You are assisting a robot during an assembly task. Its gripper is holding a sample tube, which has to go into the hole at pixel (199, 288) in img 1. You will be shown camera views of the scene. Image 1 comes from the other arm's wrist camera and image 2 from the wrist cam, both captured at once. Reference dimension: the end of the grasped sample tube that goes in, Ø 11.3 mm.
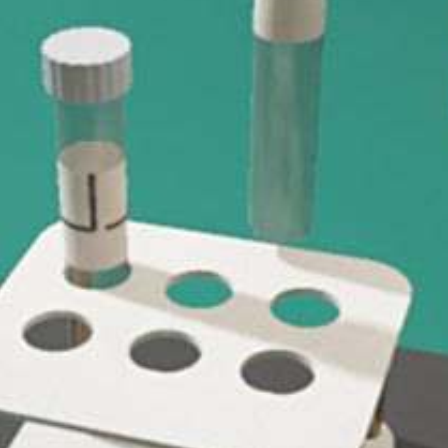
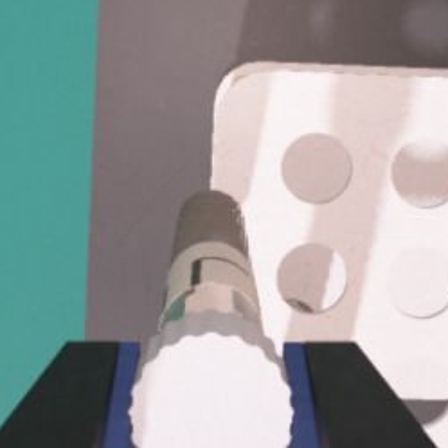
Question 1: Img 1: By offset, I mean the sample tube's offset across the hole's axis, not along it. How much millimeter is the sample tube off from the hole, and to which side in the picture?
13.9 mm to the right
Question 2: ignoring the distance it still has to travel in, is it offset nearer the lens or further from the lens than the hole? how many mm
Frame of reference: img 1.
further from the lens, 14.5 mm
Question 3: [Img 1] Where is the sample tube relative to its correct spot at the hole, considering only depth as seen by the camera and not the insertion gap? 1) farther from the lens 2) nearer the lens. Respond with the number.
1
